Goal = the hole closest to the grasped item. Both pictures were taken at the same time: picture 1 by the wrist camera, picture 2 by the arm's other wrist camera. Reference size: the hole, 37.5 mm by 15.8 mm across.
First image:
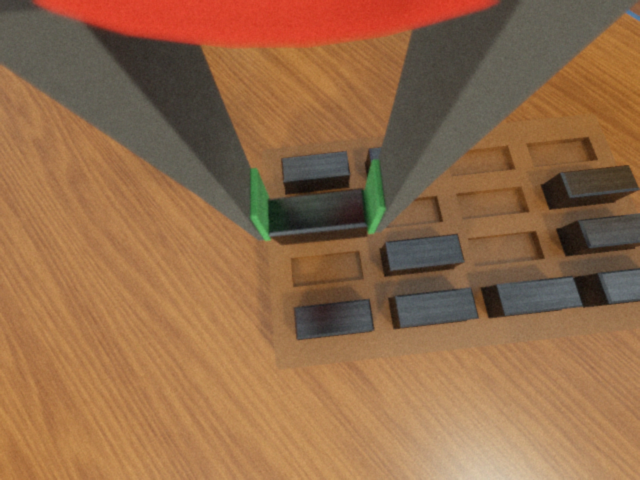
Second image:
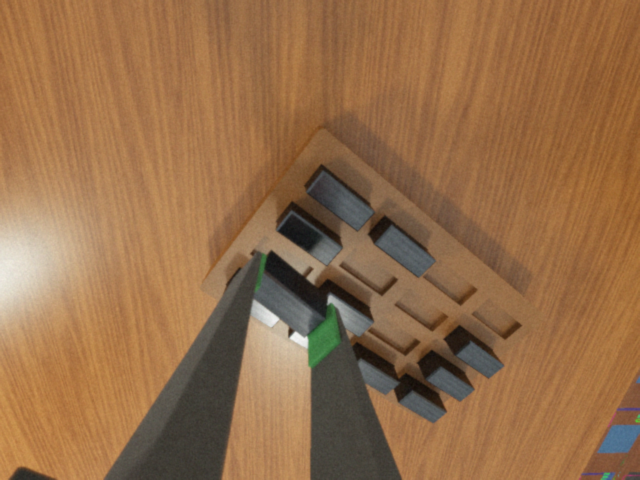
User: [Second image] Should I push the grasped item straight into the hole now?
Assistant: No. Swing the grasped item's back end 8.5 deg right, pivoting on its leading end. Turn it 2.6 deg counterclockwise, as seen from its back end. Shift the grasped item 5.7 mm left and 9.6 mm to the far side. Then guide it straight in.
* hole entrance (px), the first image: (326, 268)
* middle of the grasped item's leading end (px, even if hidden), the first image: (322, 225)
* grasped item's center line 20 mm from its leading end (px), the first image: (315, 211)
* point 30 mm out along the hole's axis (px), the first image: (326, 255)
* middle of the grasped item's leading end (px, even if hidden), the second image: (291, 282)
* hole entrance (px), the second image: (282, 261)
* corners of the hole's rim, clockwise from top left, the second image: (264, 234), (314, 268), (298, 286), (249, 254)
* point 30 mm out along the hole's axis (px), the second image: (279, 287)
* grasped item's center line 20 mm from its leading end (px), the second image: (283, 304)
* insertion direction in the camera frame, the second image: [-0.05, -0.37, 0.93]
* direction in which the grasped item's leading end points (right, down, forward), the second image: [0.09, -0.34, 0.93]
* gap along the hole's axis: 40.0 mm
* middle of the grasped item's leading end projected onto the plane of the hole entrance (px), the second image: (292, 248)
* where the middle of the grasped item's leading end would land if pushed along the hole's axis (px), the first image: (323, 248)

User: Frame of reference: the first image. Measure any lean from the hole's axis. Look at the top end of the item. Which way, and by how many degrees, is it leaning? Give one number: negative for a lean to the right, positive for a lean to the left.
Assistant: +7.1°

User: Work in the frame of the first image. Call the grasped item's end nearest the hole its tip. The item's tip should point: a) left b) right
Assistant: a

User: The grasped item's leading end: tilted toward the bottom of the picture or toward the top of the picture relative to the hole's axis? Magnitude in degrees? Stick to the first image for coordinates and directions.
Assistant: up, 4.6 deg

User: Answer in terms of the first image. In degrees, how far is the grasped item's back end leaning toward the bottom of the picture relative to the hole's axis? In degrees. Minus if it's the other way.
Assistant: 4.6
